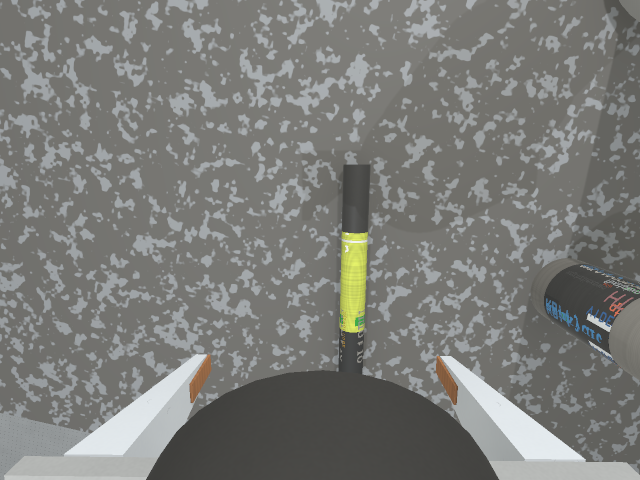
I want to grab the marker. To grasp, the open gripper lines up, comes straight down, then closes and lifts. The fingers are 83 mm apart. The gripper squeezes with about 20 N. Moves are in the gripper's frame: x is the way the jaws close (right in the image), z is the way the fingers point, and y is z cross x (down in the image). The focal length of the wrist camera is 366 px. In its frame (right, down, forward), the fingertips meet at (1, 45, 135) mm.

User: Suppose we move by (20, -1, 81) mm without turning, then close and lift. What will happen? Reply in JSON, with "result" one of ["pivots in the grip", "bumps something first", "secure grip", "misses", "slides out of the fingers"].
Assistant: {"result": "misses"}
